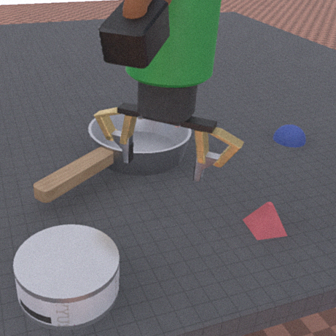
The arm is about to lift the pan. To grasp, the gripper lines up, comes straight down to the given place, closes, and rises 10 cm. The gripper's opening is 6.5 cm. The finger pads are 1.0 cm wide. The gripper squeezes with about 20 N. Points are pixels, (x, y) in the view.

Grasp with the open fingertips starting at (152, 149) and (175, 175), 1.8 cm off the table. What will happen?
It swings in the fingers, since they grip too far from its center of mass.
